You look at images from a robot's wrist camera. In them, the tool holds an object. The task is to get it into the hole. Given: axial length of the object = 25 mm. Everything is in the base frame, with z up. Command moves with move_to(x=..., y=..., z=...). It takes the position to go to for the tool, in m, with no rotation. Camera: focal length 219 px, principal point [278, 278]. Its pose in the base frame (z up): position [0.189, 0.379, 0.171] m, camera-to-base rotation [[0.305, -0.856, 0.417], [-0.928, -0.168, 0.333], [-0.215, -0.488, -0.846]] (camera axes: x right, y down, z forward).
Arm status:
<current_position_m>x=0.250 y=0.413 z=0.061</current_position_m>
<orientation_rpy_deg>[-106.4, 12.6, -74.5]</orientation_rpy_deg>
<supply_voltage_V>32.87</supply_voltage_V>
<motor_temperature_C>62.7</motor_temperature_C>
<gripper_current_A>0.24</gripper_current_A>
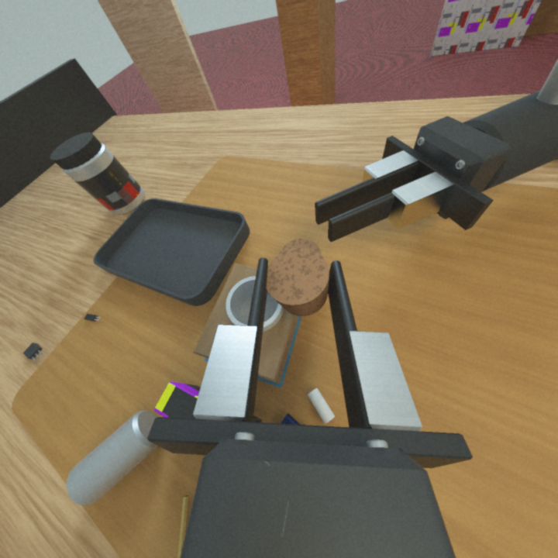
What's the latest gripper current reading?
0.24 A

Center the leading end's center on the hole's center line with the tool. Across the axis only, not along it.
move_to(x=0.239, y=0.445, z=0.065)

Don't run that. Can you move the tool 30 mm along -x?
move_to(x=0.220, y=0.413, z=0.061)
